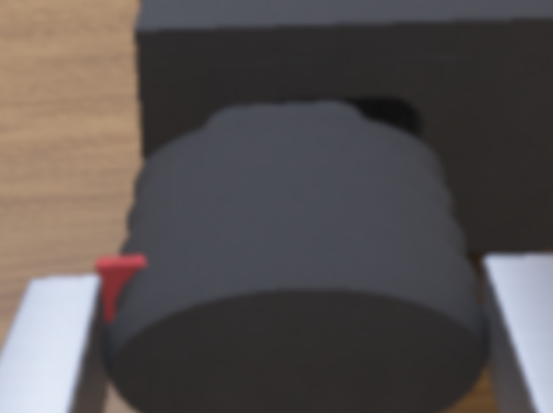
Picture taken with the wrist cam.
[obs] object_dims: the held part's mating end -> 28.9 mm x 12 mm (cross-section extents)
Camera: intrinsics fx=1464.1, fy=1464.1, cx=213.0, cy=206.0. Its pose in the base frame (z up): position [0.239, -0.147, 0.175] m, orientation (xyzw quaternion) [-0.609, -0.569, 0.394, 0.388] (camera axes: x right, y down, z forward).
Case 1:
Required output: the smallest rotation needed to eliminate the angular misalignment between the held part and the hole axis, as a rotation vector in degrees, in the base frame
[0, 0, 0]
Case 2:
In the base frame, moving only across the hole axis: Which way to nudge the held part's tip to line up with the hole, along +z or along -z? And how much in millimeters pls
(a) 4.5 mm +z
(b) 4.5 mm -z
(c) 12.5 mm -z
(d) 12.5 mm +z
b
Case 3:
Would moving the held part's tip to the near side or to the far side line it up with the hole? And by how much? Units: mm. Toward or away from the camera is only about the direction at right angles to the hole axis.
far side, 5.3 mm
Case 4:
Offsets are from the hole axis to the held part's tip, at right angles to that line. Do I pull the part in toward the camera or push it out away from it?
Push it out away from the camera, 5.3 mm.
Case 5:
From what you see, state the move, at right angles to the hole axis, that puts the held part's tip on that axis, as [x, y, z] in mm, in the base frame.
[0.7, 10.3, -4.5]
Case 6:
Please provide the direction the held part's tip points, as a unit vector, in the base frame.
[-1.00, 0.07, 0.00]
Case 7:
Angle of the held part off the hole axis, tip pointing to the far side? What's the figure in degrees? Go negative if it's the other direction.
0
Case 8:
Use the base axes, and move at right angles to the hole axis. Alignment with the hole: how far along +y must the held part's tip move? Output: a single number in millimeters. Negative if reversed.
10.3
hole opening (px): [340, 134]
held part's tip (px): [284, 134]
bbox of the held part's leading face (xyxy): [207, 102, 362, 167]
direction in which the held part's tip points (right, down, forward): [0.03, -0.39, 0.92]
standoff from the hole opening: 11.5 mm
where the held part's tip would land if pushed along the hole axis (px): [283, 113]
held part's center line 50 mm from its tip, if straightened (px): [290, 255]
